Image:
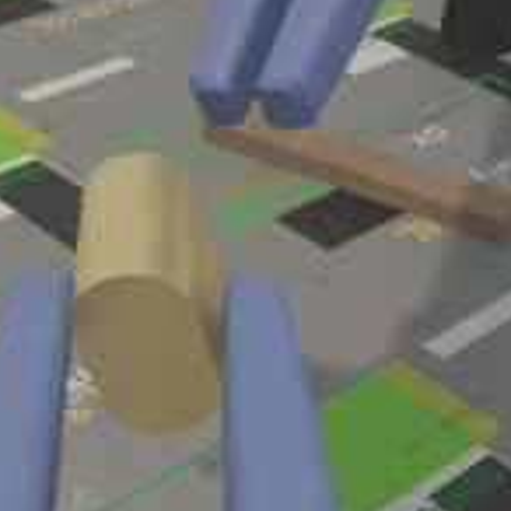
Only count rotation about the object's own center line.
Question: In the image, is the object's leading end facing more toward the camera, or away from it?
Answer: Away

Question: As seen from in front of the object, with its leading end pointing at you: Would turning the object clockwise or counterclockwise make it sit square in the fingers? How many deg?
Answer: Counterclockwise, 19 deg

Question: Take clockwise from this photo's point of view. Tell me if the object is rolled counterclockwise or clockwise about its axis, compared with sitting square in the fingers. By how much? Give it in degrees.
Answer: Counterclockwise, 19 deg
